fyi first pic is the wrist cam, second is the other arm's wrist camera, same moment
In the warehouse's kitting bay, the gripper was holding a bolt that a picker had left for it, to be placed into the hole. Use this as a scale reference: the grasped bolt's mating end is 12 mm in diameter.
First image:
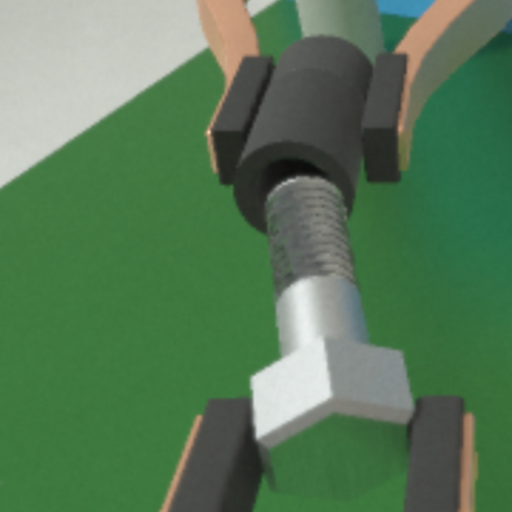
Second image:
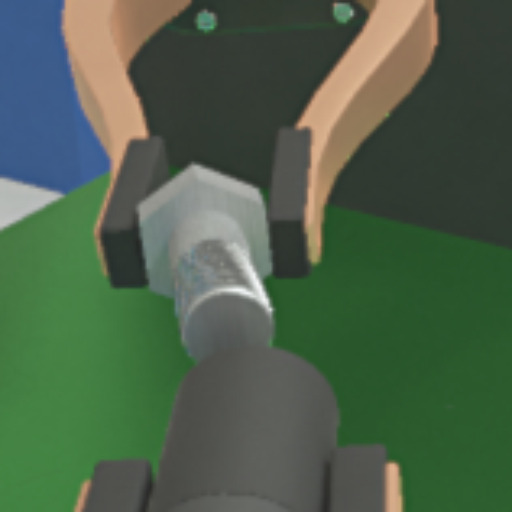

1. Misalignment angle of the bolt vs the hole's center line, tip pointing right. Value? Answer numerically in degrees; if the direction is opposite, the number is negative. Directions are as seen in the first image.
-16

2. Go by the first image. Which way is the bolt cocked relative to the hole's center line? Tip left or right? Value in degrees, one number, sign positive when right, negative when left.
-16

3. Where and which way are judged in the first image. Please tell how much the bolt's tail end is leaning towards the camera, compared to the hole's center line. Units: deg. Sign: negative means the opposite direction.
-6

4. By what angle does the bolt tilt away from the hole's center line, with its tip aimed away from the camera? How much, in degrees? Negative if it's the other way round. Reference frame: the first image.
-6

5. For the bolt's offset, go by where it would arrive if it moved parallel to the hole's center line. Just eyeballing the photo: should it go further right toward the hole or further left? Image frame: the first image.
It should go further left.

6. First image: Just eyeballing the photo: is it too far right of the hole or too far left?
It's too far right.

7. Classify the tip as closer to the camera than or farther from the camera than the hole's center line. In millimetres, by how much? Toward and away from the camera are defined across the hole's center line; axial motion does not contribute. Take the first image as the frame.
closer, 5.9 mm
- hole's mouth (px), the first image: [293, 194]
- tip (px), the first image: [304, 204]
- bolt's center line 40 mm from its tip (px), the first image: [335, 419]
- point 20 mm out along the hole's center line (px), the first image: [272, 267]
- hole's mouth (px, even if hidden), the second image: [256, 413]
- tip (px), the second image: [228, 332]
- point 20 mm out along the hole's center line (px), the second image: [269, 323]
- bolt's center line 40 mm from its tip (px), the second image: [204, 238]
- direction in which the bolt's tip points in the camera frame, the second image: [0.21, 0.28, -0.94]
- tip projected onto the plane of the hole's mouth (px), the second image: [218, 382]
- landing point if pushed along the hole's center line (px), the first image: [314, 167]

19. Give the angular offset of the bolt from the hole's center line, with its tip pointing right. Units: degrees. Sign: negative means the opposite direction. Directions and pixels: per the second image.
10
